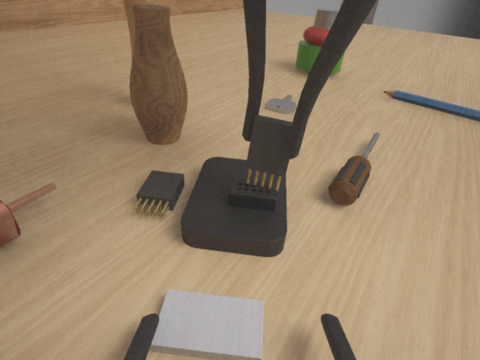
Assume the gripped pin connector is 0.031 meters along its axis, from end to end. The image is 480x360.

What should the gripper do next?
Tilt the gripped pin connector's upper end 5 deg left and 10 deg towards the camera, pivoting on its leading end. Roll it 6 deg counterclockwise, as seen from its upper end. Move the gripped pin connector 3.9 mm left. Then slide it straight in.

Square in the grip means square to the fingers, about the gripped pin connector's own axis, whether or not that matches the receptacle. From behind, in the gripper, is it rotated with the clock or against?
against

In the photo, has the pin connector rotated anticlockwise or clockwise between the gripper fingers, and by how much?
It has rotated 30° anticlockwise between the fingers.

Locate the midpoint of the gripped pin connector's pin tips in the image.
x=262, y=184

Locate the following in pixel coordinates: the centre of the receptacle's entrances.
x=253, y=187

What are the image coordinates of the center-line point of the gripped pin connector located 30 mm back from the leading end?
x=276, y=123

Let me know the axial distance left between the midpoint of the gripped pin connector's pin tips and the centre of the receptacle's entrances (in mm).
2.5 mm

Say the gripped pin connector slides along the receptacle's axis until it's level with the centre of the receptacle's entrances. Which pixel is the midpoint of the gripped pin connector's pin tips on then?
x=261, y=188

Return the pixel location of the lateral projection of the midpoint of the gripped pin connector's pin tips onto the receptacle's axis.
x=254, y=183

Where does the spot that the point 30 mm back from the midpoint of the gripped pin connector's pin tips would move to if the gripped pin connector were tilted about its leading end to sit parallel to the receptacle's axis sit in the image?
x=269, y=126
